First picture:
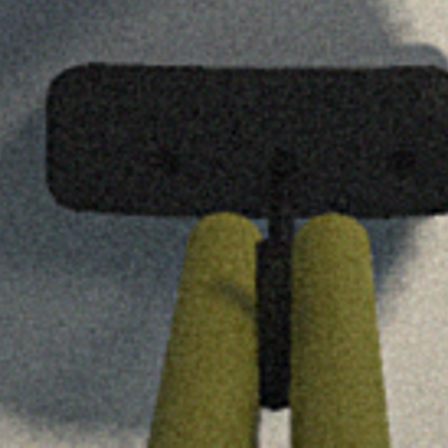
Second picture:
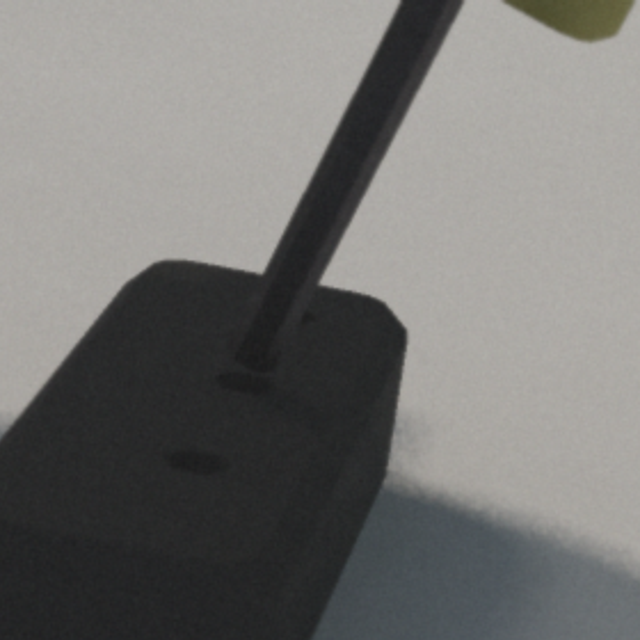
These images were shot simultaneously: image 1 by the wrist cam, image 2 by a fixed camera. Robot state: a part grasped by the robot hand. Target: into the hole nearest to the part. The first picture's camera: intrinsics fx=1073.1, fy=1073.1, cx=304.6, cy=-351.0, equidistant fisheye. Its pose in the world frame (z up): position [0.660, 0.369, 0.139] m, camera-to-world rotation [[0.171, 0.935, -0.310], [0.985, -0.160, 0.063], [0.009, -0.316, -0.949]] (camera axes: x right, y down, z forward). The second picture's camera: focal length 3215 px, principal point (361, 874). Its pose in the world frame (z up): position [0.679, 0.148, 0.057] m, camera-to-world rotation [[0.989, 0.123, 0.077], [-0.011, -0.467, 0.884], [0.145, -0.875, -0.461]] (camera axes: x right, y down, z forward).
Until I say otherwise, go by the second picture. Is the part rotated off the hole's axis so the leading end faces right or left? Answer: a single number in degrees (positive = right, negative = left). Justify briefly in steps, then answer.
Leading end at (248, 360)
20 mm back along its center line: (377, 109)
If it were straight, that would be at (287, 76)
The difference has a component of 93.3 px right
At about 14.99 px/mm, that's 93.3 / 14.99 = 6.2 mm
Its back end leans asin(6.2 / 20) = 18° that way, so its leading end points left
Answer: -18
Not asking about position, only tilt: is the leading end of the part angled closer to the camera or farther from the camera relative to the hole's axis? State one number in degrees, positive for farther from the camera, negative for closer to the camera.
3
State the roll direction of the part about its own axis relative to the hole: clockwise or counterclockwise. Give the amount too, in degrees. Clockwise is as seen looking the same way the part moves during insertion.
0 degrees
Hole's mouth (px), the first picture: (283, 165)
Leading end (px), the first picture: (284, 166)
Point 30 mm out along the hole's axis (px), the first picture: (281, 204)
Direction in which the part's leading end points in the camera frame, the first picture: [0.00, 0.00, 1.00]
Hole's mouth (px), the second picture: (245, 383)
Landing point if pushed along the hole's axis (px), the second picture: (245, 383)
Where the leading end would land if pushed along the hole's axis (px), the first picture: (284, 165)
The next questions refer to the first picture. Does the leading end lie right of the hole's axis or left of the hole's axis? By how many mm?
0.0 mm
